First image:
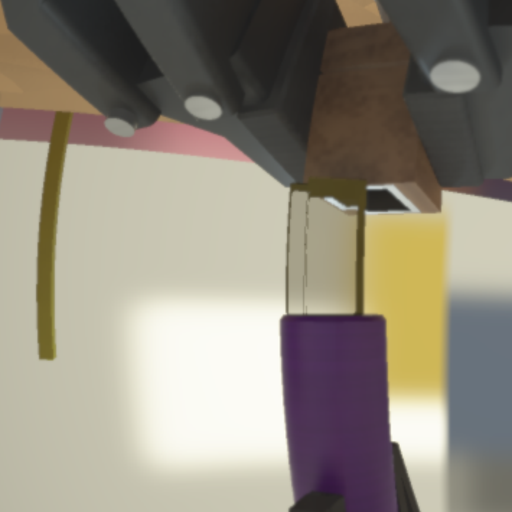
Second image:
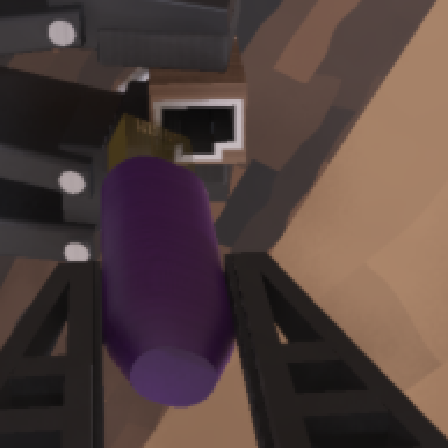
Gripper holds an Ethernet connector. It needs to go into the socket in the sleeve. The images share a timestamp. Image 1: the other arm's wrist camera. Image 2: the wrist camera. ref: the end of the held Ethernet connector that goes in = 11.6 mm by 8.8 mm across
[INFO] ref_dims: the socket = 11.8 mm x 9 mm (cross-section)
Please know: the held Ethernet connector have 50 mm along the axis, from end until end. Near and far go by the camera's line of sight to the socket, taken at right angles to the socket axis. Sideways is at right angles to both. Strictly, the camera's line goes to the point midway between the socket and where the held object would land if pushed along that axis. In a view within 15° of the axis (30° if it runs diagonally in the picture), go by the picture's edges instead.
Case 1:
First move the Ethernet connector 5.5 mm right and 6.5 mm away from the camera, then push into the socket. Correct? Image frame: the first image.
No. Tilt the Ethernet connector's back end 2° towards the camera, pivoting on its leading end. Turn it 27° counterclockwise, as seen from its back end. Then make that move, and slide it straight in.
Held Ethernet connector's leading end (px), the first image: (335,188)
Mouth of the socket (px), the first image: (376,201)
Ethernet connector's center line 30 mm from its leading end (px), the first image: (338,439)
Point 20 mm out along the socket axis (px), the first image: (371,351)
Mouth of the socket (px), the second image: (198,124)
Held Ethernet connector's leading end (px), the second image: (148,141)
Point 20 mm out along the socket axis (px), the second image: (206,198)
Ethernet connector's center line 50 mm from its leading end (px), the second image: (173,376)
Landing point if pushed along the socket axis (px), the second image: (148,139)
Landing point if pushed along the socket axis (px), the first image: (335,185)
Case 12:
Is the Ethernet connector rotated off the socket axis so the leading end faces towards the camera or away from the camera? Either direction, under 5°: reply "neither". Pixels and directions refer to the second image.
neither
